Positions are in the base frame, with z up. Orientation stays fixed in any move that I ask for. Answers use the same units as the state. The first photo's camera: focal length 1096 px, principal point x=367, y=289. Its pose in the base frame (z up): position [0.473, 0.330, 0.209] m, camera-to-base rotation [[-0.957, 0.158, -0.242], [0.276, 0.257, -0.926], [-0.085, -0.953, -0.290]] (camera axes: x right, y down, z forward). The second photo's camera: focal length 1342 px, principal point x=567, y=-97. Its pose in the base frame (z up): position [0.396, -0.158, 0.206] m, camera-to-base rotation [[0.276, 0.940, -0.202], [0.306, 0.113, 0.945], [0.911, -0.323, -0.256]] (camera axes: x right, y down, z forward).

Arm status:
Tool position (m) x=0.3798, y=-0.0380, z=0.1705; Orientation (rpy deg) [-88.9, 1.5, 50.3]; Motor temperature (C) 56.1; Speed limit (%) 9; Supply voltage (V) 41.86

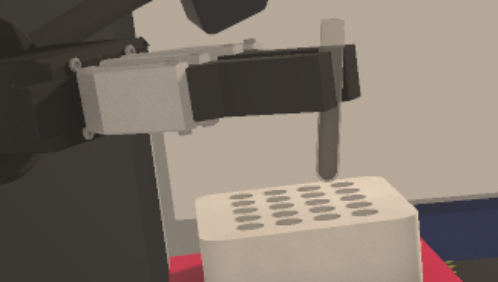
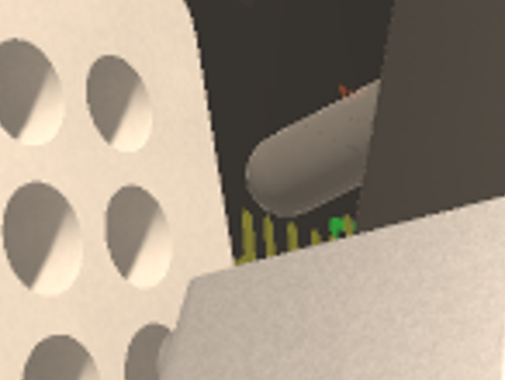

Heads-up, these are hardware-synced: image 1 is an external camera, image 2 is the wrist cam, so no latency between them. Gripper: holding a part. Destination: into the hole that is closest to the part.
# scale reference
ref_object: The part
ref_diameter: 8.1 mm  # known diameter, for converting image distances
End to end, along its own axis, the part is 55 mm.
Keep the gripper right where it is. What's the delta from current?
x=0.0000, y=0.0000, z=0.0000
